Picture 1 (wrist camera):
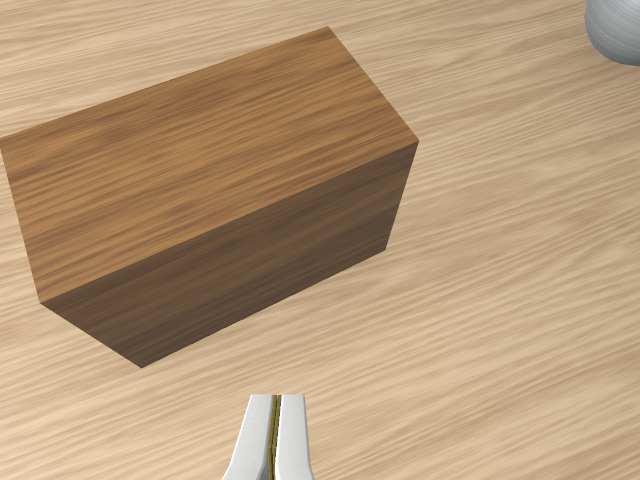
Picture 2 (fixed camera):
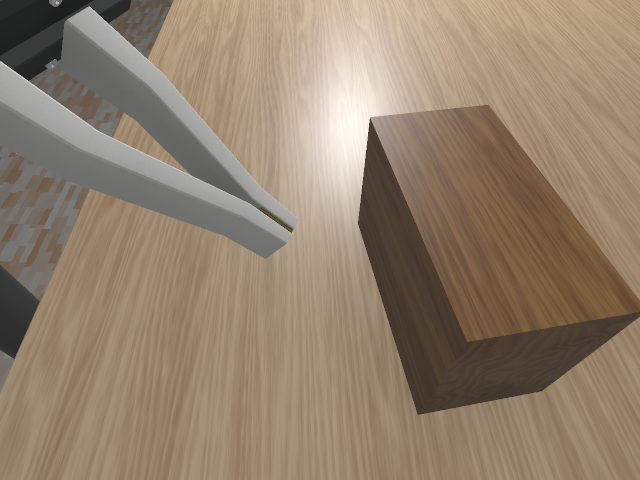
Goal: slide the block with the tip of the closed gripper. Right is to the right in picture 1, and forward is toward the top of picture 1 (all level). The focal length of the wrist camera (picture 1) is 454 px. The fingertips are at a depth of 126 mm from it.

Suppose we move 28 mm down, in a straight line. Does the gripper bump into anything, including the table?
No.
